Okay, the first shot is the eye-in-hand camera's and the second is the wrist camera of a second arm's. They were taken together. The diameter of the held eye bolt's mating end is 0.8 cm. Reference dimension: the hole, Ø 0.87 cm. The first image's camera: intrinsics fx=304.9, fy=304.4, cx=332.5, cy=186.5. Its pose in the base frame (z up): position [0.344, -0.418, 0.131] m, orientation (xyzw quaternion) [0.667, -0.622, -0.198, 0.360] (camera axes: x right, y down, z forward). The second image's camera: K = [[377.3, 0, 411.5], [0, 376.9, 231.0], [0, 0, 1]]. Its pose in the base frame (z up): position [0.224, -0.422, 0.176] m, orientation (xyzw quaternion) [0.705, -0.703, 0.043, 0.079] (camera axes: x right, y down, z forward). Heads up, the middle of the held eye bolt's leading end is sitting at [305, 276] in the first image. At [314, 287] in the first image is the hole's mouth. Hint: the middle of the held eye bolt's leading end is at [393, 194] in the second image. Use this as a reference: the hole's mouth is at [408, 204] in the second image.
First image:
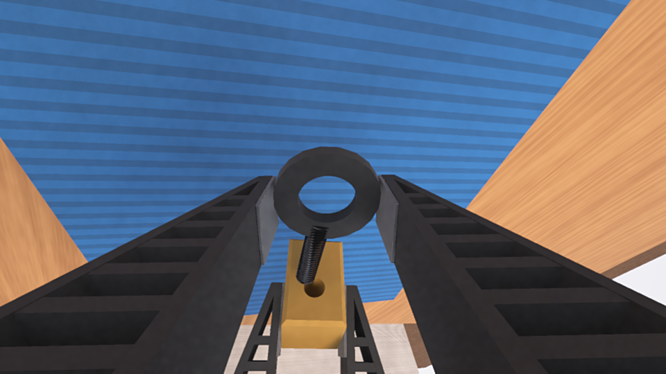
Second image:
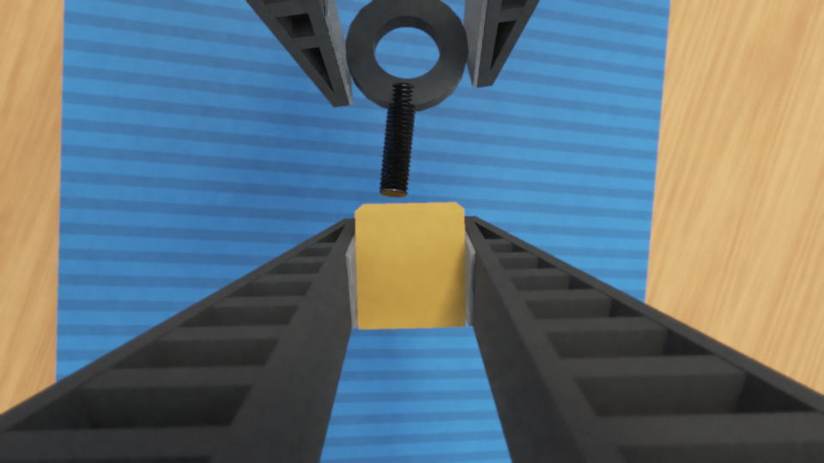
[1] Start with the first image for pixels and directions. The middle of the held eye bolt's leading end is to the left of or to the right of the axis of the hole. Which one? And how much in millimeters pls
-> left, 4.3 mm
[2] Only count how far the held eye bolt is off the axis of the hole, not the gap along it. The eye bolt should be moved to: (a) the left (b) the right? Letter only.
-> b
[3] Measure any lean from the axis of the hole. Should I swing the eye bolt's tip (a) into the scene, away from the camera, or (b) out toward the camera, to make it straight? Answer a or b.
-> a
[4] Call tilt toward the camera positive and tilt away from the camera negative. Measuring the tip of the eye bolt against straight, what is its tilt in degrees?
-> +11.0°
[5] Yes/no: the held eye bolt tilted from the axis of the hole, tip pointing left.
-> yes
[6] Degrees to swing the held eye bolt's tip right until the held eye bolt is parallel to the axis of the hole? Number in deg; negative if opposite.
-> 5.2
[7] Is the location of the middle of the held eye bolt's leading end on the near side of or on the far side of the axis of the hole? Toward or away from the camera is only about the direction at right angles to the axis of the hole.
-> far side
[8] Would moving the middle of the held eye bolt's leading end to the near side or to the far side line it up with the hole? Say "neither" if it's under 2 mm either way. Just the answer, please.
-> near side
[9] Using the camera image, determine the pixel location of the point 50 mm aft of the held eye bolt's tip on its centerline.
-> [332, 175]
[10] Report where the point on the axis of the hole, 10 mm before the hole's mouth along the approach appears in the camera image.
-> [316, 275]
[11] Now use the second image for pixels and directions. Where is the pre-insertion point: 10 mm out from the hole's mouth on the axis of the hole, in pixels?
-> [407, 166]
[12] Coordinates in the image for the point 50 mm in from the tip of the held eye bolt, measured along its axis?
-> [409, 25]
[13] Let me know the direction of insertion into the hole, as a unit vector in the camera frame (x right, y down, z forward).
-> [0.02, 1.00, 0.05]
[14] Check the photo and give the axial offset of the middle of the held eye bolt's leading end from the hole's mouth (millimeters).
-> 3.0 mm
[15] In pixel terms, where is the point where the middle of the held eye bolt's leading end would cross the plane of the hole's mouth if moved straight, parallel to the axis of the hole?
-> [393, 205]
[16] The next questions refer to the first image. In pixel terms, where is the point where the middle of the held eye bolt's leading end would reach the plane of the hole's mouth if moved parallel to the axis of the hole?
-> [304, 280]
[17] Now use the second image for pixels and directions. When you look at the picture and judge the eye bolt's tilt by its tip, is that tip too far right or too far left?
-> The tip is too far left.
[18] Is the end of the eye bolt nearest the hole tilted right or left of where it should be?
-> left
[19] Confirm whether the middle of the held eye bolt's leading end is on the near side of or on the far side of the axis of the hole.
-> far side
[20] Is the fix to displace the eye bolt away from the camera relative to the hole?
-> No
